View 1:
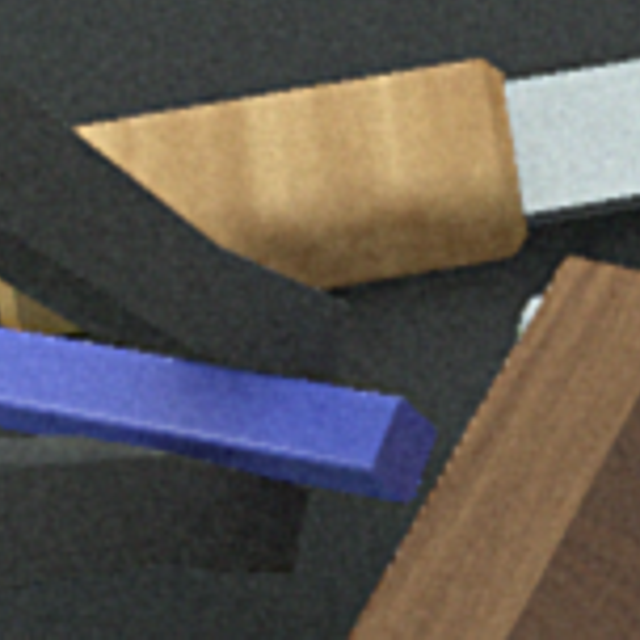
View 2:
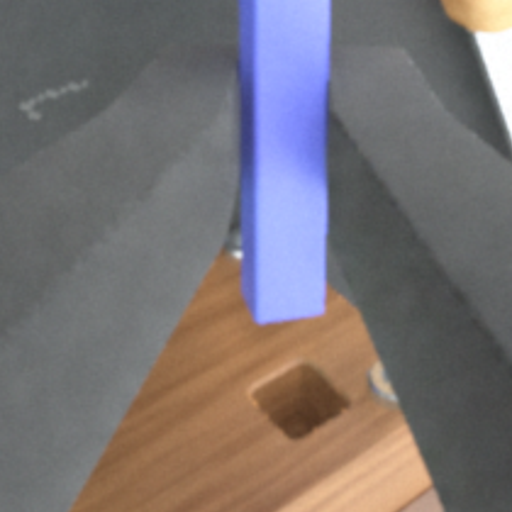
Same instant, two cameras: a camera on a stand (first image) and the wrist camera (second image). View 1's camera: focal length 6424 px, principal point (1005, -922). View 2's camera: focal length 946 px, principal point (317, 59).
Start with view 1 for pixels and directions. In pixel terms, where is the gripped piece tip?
(404, 450)

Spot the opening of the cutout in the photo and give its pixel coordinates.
(513, 447)

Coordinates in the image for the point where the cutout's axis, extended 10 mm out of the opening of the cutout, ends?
(420, 426)

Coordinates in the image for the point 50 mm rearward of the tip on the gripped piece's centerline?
(16, 380)

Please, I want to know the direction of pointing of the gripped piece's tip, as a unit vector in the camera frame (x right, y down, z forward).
[0.85, 0.03, -0.52]

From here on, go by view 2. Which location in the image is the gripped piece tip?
(281, 300)

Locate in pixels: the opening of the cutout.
(299, 396)

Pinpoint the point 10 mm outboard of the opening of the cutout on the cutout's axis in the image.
(302, 336)

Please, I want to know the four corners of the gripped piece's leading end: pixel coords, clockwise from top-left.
(240, 288), (305, 279), (325, 313), (255, 323)

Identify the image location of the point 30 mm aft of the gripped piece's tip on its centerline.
(283, 52)

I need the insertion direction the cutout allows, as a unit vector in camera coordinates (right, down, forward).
[-0.04, 0.87, 0.49]

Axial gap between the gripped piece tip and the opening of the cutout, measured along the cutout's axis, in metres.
0.0123 m

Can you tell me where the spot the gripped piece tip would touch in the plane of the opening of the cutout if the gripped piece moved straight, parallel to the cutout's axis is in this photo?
(279, 375)

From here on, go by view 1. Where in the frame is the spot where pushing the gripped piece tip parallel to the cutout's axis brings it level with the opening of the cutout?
(517, 476)

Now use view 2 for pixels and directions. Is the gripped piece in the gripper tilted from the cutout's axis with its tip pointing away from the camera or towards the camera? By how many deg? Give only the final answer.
towards, 14.0°

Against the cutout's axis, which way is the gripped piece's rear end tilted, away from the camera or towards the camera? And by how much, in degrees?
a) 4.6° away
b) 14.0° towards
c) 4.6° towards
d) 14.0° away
d

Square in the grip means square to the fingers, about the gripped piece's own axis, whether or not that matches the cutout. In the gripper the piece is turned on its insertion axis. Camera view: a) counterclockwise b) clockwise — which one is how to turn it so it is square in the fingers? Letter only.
b

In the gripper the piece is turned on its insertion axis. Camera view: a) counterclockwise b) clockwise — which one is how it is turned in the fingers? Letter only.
a

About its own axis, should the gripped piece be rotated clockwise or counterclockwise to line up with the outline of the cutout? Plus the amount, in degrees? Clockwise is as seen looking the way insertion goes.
counterclockwise, 22.6°

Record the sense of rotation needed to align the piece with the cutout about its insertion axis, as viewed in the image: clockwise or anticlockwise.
anticlockwise

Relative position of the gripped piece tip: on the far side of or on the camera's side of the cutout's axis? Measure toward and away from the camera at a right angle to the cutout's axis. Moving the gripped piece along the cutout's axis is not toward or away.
far side

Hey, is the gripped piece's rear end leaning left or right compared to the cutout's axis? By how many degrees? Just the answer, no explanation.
left, 1.7°

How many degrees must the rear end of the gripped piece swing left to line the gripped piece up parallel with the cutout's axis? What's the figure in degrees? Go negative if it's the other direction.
-1.7

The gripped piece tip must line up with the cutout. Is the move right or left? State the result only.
right

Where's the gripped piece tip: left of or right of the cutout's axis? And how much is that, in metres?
left, 0.0026 m
